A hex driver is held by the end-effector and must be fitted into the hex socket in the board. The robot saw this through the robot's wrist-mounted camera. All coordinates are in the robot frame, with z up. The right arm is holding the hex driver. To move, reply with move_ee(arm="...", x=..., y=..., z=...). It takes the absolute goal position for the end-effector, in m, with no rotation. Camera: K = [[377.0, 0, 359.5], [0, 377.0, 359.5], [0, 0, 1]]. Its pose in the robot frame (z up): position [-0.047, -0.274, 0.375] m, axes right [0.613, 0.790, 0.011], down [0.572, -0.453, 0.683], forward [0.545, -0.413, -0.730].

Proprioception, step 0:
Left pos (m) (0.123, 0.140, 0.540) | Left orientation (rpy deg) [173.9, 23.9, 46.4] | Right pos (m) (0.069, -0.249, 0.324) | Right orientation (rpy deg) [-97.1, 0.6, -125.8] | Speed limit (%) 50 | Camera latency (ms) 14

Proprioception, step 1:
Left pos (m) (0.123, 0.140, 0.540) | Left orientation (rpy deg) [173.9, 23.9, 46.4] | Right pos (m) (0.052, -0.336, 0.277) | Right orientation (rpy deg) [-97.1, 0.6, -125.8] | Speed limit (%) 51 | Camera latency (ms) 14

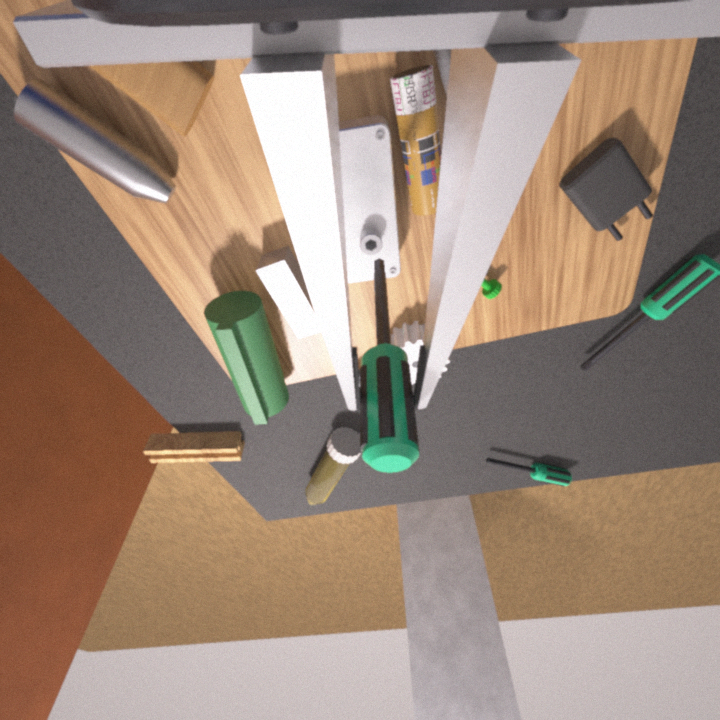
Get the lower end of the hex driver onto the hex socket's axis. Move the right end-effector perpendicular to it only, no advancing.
move_ee(arm="right", x=0.054, y=-0.342, z=0.277)
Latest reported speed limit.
51%
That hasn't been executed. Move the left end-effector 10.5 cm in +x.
move_ee(arm="left", x=0.228, y=0.140, z=0.540)
